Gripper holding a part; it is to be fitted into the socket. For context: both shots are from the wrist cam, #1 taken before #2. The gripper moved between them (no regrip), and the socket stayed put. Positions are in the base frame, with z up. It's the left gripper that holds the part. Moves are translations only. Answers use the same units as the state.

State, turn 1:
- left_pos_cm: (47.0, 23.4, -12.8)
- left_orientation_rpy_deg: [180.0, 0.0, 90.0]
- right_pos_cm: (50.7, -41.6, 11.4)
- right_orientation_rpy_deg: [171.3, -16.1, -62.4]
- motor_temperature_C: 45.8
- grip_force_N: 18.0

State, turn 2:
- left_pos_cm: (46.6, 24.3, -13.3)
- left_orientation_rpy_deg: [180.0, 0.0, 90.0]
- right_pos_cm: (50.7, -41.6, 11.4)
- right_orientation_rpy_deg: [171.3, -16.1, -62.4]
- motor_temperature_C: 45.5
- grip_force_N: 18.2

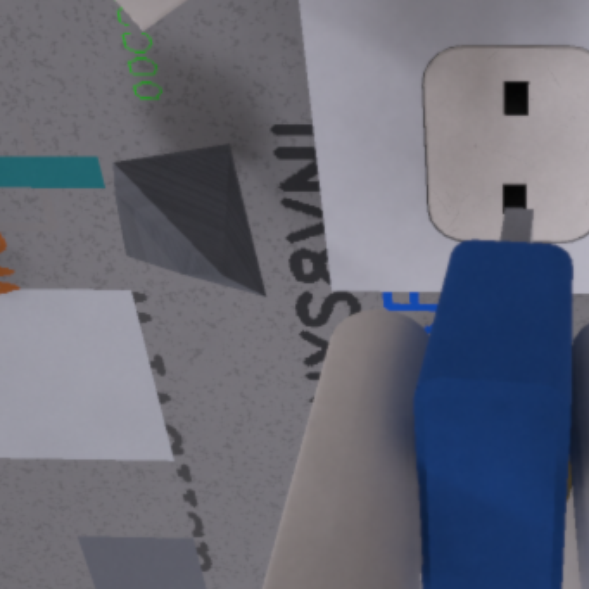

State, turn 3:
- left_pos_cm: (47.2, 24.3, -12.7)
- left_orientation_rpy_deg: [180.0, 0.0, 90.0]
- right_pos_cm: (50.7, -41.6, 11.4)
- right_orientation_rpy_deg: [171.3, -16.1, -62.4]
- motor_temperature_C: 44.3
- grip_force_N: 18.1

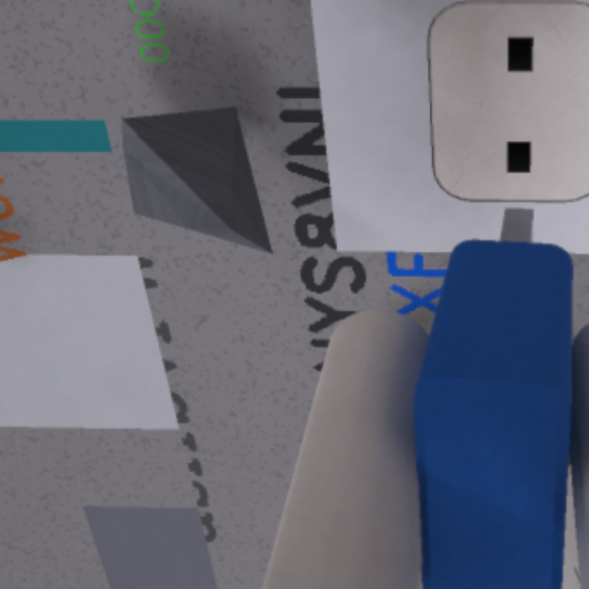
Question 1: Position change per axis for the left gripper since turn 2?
(0.6, 0.0, 0.6)
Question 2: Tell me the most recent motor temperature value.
44.3 C
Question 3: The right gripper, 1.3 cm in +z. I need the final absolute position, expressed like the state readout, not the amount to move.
(50.7, -41.6, 12.7)
